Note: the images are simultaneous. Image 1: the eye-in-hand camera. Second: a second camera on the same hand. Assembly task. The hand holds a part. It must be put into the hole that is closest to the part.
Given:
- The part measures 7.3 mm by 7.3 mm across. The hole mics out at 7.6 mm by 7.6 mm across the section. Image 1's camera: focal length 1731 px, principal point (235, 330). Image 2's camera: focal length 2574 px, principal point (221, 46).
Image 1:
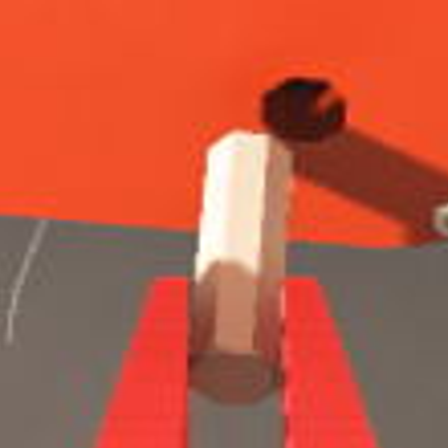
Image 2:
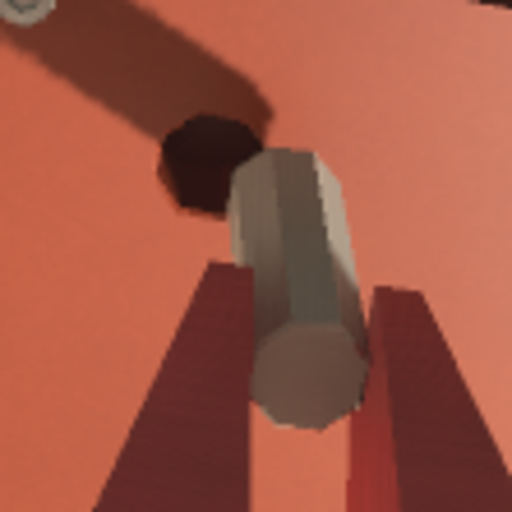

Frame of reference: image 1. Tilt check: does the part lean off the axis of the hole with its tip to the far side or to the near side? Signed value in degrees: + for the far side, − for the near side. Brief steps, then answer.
If it were straight, the part would be seen about 42° from end-on
It's seen about 44° from end-on
Its tail end leans 44 - 42 = 2° to the far side, so its tip points to the near side
Answer: -2

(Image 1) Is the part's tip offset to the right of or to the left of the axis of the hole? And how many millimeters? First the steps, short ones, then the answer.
Tip at (250, 160), hole at (304, 113)
Gap along the axis ≈ 5.3 mm
Pushed straight in, it lands at (253, 122)
Its miss has a component of 50.6 px left
Scale that way ≈ 10.91 px/mm
Offset = 50.6 / 10.91 = 4.6 mm
Answer: 4.6 mm left

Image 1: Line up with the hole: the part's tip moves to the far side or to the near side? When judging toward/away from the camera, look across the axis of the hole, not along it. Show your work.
Image 1: tip at (250, 160), hole at (304, 113)
Image 2: tip at (283, 194), hole at (212, 167)
Let g be the gap along the axis, d the offset away from image 1's camera, and s the offset to the right in image 1
s ≈ -4.6 mm
In image 1 it looks 4.4 mm out along the axis: 0.65 g + 0.76 d + 0.02 s = 4.4
In image 2 it looks 2.1 mm out along the axis: 0.46 g - 0.87 d - 0.19 s = 2.1
Solving: g = 5.3 mm, d = 1.4 mm
Answer: near side

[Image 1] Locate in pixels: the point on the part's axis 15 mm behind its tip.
(240, 285)

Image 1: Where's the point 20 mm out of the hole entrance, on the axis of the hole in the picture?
(297, 269)

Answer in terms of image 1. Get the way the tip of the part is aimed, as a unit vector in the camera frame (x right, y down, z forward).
[0.06, -0.76, 0.64]

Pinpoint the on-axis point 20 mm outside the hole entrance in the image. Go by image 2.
(218, 311)

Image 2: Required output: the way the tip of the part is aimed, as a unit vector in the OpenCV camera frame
[-0.04, -0.38, 0.92]

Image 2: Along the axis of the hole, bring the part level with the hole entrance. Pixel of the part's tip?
(280, 159)
